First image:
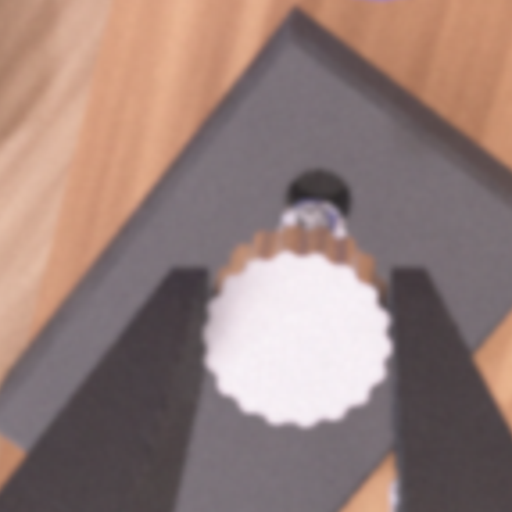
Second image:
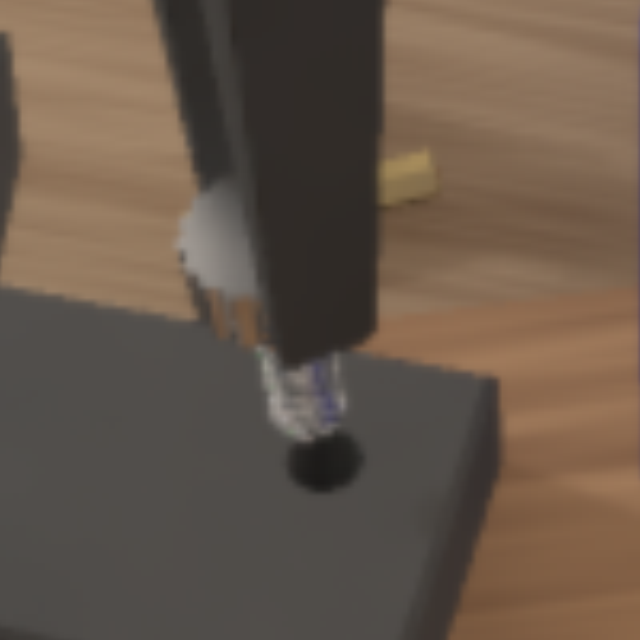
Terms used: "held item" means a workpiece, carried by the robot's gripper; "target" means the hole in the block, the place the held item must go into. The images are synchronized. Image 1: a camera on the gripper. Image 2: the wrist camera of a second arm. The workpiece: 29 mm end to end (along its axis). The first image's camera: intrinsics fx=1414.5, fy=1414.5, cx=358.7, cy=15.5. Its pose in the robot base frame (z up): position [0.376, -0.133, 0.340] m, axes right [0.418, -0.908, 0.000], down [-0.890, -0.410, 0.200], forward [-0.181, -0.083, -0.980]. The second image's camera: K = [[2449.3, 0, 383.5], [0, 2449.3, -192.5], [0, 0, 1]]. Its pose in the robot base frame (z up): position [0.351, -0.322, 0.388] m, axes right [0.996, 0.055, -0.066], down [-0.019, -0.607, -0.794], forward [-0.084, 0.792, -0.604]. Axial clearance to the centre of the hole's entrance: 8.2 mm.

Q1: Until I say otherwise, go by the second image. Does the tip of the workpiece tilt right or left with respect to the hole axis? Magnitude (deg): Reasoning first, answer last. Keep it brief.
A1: Tip at [309, 411]
10 mm back along its center line: [296, 349]
If it were straight, that would be at [301, 349]
The difference has a component of 5.0 px left
At about 9.52 px/mm, that's 5.0 / 9.52 = 0.5 mm
Its tail end leans asin(0.5 / 10) = 3° that way, so its tip points right
=> right, 3 degrees
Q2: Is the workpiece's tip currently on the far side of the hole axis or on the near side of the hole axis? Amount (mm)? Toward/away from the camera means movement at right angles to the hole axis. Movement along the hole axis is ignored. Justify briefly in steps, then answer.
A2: The second image: tip at [309, 411], hole at [324, 460]
The first image: tip at [312, 229], hole at [318, 201]
Let g be the gap along the axis, d the offset away from the second image's camera, and s the offset to the right in the second image
s ≈ -0.9 mm
In the second image it looks 5.3 mm out along the axis: 0.62 g + 0.79 d = 5.3
In the first image it looks -0.4 mm across the axis (right is positive): -0.99 d + 0.16 s = -0.4
Solving: g = 8.2 mm, d = 0.3 mm
=> far side, 0.3 mm
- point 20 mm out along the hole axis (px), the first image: [313, 259]
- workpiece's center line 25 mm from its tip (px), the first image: [298, 324]
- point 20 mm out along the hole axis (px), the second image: [309, 339]
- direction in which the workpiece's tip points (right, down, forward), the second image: [0.12, 0.79, 0.60]
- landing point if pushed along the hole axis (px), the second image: [316, 459]
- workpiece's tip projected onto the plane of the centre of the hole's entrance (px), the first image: [314, 207]
